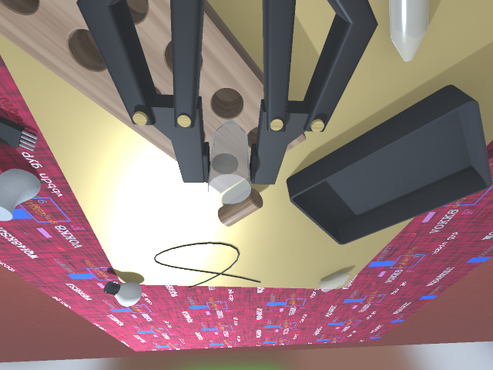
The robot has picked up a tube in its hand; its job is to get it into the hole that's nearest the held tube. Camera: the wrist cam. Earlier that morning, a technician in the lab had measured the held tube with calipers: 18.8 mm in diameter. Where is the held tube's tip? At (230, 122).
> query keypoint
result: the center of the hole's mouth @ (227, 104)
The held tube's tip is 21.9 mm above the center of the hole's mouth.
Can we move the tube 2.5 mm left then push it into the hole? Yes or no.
Yes. It's already straight, so go ahead.
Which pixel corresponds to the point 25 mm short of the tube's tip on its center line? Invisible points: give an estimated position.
(230, 148)
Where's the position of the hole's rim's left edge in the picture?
(211, 103)
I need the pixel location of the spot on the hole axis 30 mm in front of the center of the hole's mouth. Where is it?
(226, 129)
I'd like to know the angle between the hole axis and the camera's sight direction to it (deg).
27
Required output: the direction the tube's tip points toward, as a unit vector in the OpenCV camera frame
[-0.04, -0.71, 0.70]
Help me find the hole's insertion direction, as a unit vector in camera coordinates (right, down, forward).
[-0.03, -0.71, 0.70]
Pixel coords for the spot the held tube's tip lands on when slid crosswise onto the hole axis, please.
(226, 121)
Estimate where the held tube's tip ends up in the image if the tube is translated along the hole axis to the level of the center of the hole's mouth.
(231, 104)
